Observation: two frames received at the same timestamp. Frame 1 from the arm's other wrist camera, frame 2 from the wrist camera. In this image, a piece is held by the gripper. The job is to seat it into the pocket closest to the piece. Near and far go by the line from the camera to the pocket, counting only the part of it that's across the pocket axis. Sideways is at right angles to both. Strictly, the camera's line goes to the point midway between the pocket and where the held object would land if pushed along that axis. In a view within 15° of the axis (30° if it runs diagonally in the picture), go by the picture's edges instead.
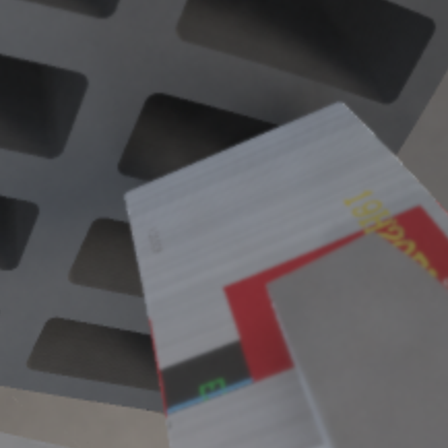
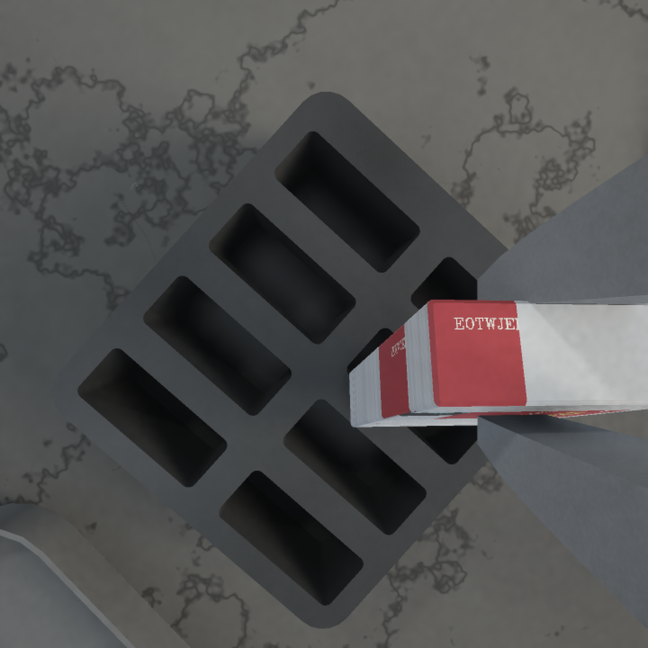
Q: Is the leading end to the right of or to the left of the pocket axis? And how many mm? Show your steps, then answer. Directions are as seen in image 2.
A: Leading end at (421, 398), pocket at (418, 396)
Gap along the axis ≈ 8.0 mm
Pushed straight in, it lands at (416, 394)
Its miss has a component of 2.5 px to the left
Scale that way ≈ 2.78 px/mm
Offset = 2.5 / 2.78 = 0.9 mm
=> left, 0.9 mm

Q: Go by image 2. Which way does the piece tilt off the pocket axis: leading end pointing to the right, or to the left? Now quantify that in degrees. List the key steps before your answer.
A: Leading end at (421, 398)
50 mm back along its center line: (481, 379)
If it were straight, that would be at (468, 434)
The difference has a component of 14.9 px to the right
At about 4.05 px/mm, that's 14.9 / 4.05 = 3.7 mm
Its back end leans asin(3.7 / 50) = 4° that way, so its leading end points to the left
=> left, 4 deg

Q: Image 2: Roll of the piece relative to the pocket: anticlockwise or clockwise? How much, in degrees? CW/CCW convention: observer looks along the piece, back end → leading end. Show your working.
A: Across its leading end, its midline runs from (419, 373) to (422, 423)
Matched to the pocket, that would run from (436, 380) to (406, 417)
So it's rolled about 42° anticlockwise
=> anticlockwise, 42 deg

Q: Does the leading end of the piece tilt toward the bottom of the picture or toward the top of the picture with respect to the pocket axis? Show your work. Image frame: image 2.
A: Leading end at (421, 398)
50 mm back along its center line: (481, 379)
If it were straight, that would be at (468, 434)
The difference has a component of 53.9 px toward the top of the picture
At about 4.08 px/mm, that's 53.9 / 4.08 = 13.2 mm
Its back end leans asin(13.2 / 50) = 15° that way, so its leading end points toward the bottom of the picture
=> down

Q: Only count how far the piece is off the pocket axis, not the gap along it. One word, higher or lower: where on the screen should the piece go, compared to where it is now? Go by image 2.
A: lower

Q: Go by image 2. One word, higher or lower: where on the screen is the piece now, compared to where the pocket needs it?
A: higher
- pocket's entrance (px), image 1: (244, 161)
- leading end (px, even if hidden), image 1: (247, 184)
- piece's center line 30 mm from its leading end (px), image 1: (283, 252)
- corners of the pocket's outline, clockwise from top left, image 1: (149, 89), (366, 151), (320, 224), (113, 173)
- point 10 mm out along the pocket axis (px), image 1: (254, 191)
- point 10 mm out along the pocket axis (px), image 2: (425, 401)
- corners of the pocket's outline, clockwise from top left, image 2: (384, 324), (492, 422), (452, 467), (343, 370)
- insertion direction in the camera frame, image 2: [-0.04, -0.03, 1.00]
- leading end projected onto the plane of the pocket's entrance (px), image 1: (239, 160)
